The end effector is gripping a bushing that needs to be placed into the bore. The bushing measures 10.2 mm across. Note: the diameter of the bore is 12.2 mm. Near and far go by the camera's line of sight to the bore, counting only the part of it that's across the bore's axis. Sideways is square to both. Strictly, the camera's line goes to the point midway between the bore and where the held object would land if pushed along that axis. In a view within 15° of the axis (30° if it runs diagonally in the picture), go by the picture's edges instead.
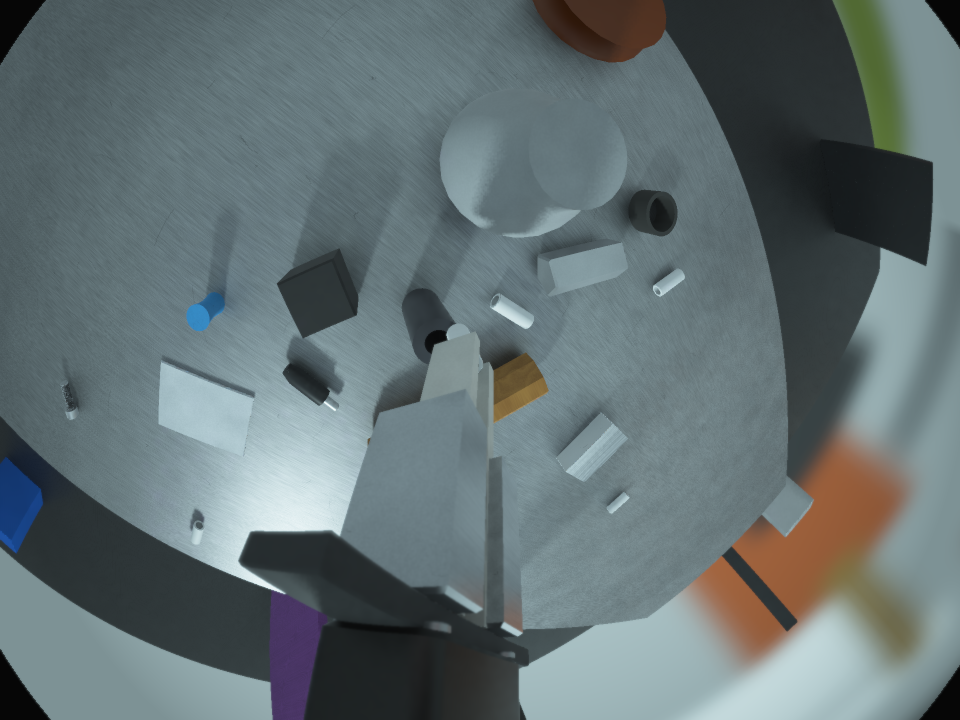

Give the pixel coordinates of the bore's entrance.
[438, 342]
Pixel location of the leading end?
[458, 334]
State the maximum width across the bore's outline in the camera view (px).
27 px
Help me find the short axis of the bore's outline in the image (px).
24 px
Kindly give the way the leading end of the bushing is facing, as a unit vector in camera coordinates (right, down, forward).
[-0.23, -0.49, 0.84]
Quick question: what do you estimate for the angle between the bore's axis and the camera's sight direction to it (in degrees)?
26°
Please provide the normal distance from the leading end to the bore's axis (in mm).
10 mm
